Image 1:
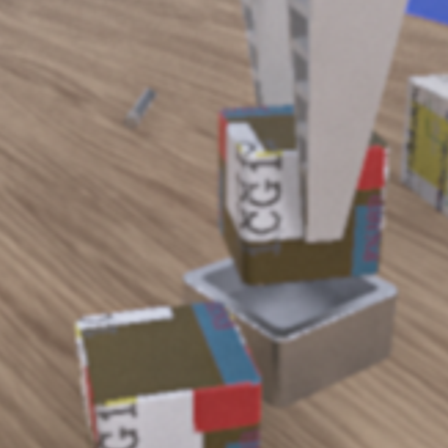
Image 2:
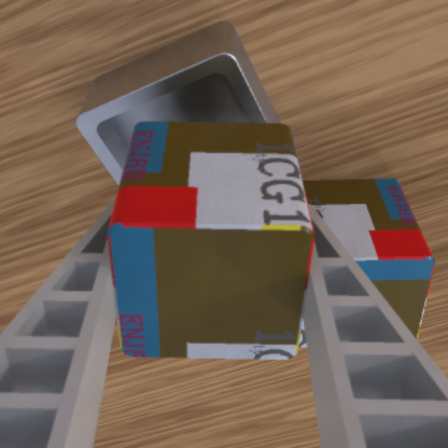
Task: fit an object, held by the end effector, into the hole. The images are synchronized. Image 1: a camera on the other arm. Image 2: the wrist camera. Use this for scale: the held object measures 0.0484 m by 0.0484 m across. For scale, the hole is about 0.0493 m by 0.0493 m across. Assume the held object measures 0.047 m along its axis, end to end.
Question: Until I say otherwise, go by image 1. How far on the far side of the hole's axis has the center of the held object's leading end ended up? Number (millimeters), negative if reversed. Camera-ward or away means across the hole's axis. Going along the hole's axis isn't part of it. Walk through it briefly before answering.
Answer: Image 1: leading end at (296, 250), hole at (289, 282)
Image 2: leading end at (211, 184), hole at (189, 154)
Let g be the gap along the axis, d the offset away from image 1's camera, and s the offset to the right in image 1
s ≈ 2.0 mm
In image 1 it looks 11.5 mm out along the axis: 0.88 g + 0.47 d = 11.5
In image 2 it looks 8.2 mm across the axis (right is positive): -0.98 d + 0.19 s = 8.2
Solving: g = 17.3 mm, d = -8.0 mm
Answer: -8.0

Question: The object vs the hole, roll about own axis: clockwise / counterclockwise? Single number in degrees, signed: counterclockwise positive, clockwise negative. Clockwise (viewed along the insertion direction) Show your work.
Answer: Across its leading end, its midline runs from (231, 255) to (358, 245)
Matched to the hole, that would run from (244, 268) to (343, 233)
So it's rolled about 27° clockwise
Answer: -27

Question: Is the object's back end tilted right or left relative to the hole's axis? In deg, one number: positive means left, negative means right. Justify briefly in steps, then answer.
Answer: Leading end at (296, 250)
20 mm back along its center line: (297, 199)
If it were straight, that would be at (297, 199)
The difference has a component of 0.0 px right
At about 2.87 px/mm, that's 0.0 / 2.87 = 0.0 mm
Its back end leans asin(0.0 / 20) = 0° that way
Answer: 0

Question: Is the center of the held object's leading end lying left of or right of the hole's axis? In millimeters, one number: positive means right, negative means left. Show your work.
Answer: Leading end at (296, 250), hole at (289, 282)
Gap along the axis ≈ 17.3 mm
Pushed straight in, it lands at (294, 292)
Its miss has a component of 5.5 px right
Scale that way ≈ 2.7 px/mm
Offset = 5.5 / 2.7 = 2.0 mm
Answer: 2.0
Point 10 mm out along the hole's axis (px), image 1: (290, 258)
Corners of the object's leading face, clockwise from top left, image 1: (219, 228), (339, 218), (379, 275), (245, 287)
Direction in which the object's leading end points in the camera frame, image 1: [0.02, 0.85, 0.52]
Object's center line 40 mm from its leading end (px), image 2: (210, 278)
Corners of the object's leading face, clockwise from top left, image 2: (135, 121), (290, 124), (278, 240), (143, 237)
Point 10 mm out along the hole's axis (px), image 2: (187, 170)
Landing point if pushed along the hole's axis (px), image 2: (212, 154)
